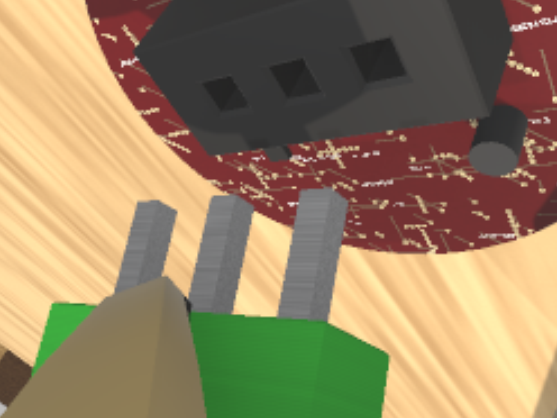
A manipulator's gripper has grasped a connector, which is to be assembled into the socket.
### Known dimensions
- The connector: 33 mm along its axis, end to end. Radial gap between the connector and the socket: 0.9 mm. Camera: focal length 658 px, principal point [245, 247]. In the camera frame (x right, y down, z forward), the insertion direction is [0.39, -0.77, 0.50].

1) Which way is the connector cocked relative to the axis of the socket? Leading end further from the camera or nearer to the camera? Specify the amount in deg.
13 degrees nearer

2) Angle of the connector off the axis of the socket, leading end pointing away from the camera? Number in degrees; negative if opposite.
-13

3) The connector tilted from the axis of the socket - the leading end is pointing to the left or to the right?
left

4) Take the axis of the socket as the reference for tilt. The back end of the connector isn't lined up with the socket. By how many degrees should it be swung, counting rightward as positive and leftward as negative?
-16°

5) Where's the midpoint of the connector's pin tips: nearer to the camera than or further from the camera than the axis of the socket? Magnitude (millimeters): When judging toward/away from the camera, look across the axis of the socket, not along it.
0.6 mm nearer

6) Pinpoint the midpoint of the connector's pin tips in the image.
[232, 201]

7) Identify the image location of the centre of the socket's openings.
[293, 82]

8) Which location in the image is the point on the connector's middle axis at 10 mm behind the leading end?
[214, 286]

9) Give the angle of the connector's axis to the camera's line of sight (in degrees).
71

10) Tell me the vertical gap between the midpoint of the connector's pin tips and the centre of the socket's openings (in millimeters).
21.0

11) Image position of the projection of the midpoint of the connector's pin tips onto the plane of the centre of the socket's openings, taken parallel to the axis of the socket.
[298, 81]
